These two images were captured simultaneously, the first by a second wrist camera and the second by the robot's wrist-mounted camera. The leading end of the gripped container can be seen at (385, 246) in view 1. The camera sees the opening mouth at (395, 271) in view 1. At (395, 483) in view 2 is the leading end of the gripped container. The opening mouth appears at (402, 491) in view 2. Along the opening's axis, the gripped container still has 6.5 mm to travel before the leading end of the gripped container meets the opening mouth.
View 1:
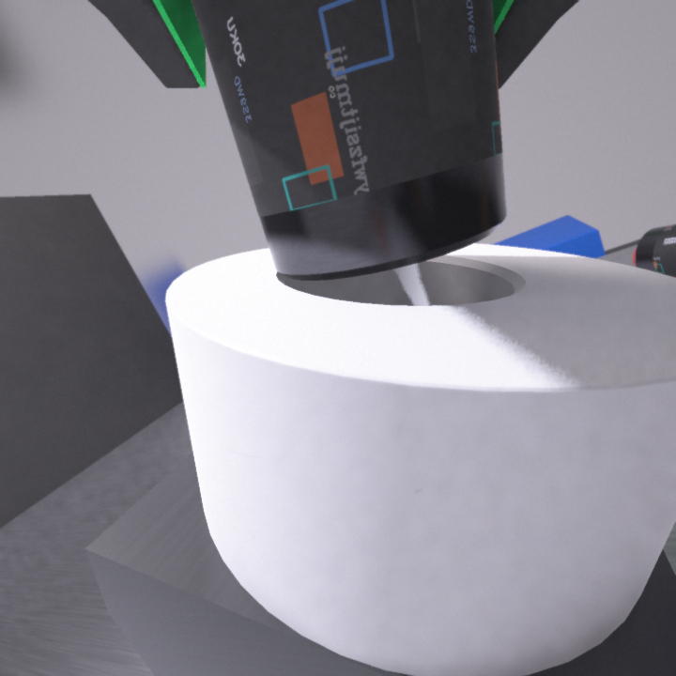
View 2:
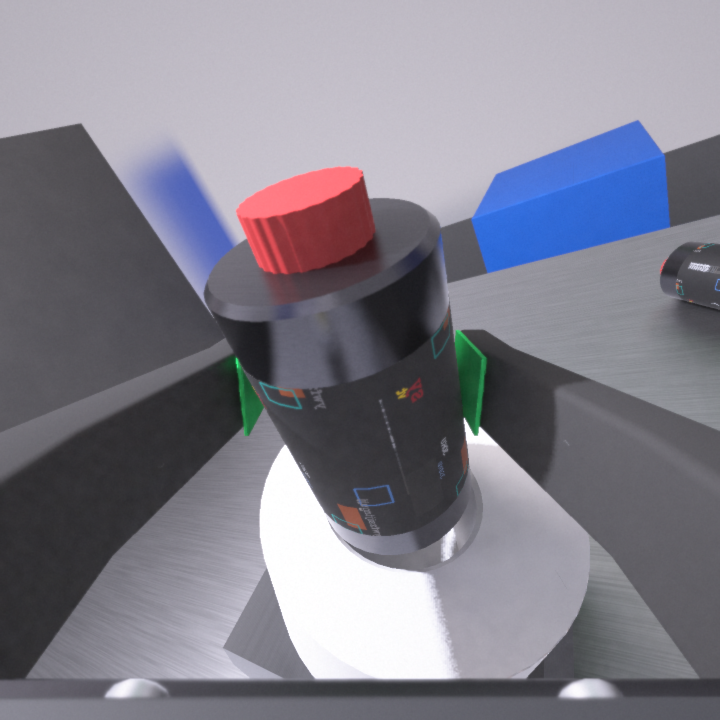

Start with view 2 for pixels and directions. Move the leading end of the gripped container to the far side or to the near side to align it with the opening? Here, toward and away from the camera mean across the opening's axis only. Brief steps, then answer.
View 2: leading end at (395, 483), opening at (402, 491)
View 1: leading end at (385, 246), opening at (395, 271)
Let g be the gap along the axis, d the offset away from view 2's camera, and s the offset to the right in view 2
s ≈ -2.9 mm
In view 2 it looks 2.8 mm out along the axis: 0.56 g + 0.83 d + 0.01 s = 2.8
In view 1 it looks 6.1 mm out along the axis: 0.98 g + 0.2 d = 6.1
Solving: g = 6.4 mm, d = -0.9 mm
Answer: Far side

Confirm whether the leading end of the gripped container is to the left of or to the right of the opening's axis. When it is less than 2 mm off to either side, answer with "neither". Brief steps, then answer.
Leading end at (395, 483), opening at (402, 491)
Gap along the axis ≈ 6.5 mm
Pushed straight in, it lands at (394, 492)
Its miss has a component of 7.5 px left
Scale that way ≈ 2.57 px/mm
Offset = 7.5 / 2.57 = 2.9 mm
Answer: Left

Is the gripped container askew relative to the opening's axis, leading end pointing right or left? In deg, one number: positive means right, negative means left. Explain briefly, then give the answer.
Leading end at (395, 483)
50 mm back along its center line: (364, 389)
If it were straight, that would be at (404, 385)
The difference has a component of 39.2 px left
At about 3.3 px/mm, that's 39.2 / 3.3 = 11.9 mm
Its back end leans asin(11.9 / 50) = 14° that way, so its leading end points right
Answer: 14

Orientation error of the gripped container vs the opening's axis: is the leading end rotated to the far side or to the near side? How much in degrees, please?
Far side, 2°

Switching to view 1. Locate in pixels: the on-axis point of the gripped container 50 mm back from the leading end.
(338, 1)

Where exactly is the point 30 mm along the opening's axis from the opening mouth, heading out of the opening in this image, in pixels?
(403, 141)

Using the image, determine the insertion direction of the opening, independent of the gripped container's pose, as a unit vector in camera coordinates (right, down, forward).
[0.00, 0.92, 0.39]

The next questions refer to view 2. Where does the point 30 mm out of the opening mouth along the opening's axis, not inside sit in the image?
(407, 441)

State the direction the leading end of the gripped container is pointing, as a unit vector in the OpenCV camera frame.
[0.24, 0.75, 0.62]

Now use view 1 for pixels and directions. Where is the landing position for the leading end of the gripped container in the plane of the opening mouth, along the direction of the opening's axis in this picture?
(384, 271)

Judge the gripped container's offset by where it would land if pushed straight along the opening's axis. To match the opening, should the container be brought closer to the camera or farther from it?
Farther

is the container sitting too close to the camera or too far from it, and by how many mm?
too close to the camera, 0.9 mm
